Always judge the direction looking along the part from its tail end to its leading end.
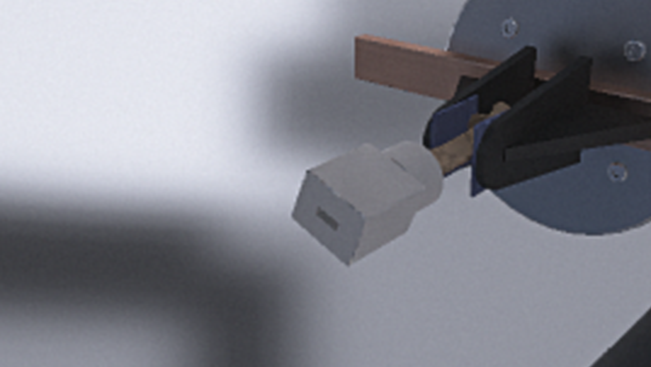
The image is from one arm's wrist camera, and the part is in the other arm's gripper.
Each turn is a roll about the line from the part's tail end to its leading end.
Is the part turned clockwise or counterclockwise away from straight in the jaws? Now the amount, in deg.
22° counterclockwise
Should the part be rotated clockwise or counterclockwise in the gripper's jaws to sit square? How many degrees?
22° clockwise
